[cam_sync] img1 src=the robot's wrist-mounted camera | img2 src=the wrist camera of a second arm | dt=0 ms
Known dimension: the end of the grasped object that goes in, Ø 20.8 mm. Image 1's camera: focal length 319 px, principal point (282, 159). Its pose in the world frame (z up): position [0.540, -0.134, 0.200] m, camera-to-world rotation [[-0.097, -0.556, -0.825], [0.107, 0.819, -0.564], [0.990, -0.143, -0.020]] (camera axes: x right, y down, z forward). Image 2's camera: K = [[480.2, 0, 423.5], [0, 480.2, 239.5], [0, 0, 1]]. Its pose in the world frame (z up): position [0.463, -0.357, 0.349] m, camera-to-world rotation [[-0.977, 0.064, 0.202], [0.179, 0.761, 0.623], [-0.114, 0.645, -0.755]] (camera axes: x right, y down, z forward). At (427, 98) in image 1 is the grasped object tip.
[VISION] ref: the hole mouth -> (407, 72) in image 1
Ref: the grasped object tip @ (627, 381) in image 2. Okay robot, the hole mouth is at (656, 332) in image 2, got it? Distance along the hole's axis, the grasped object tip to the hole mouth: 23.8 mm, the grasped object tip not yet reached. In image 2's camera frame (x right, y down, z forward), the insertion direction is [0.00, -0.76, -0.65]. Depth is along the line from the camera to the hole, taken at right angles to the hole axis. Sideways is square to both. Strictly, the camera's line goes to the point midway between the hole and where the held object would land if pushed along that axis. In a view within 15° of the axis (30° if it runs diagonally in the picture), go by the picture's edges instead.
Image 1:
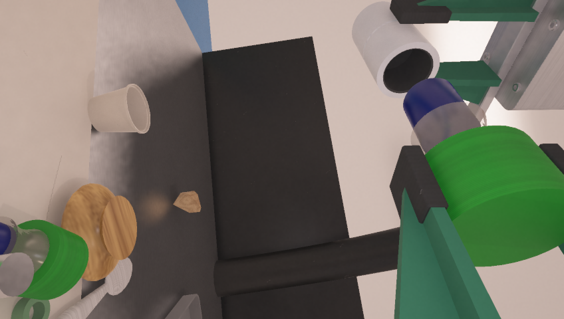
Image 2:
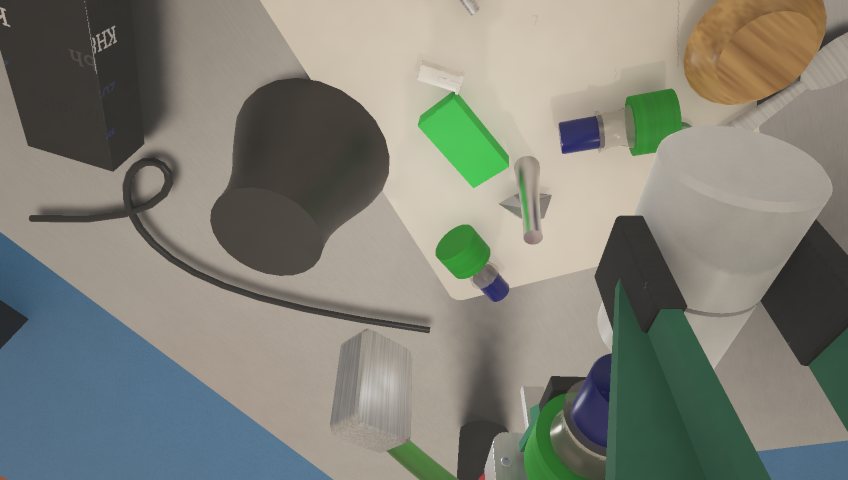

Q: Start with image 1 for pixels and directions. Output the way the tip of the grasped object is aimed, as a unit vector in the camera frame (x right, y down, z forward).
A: [0.00, -0.69, 0.73]
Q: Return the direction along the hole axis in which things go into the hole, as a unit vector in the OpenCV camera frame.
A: [-0.08, -0.71, 0.70]
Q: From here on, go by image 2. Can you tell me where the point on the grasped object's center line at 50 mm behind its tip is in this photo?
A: (582, 448)
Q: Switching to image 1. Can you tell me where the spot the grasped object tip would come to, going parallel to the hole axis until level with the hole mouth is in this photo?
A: (407, 70)
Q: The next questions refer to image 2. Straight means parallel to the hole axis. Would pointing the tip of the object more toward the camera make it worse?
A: Yes
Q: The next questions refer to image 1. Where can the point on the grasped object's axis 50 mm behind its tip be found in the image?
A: (480, 186)
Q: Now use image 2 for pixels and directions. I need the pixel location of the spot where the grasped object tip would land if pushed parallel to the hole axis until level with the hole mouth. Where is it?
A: (652, 331)
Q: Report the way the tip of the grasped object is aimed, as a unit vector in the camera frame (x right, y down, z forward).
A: [0.03, -0.70, -0.71]
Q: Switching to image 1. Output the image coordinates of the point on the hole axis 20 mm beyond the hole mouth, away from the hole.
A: (424, 95)
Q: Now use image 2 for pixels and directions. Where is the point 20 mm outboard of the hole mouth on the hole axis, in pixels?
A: (634, 376)
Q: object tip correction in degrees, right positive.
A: -4
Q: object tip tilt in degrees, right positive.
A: 4
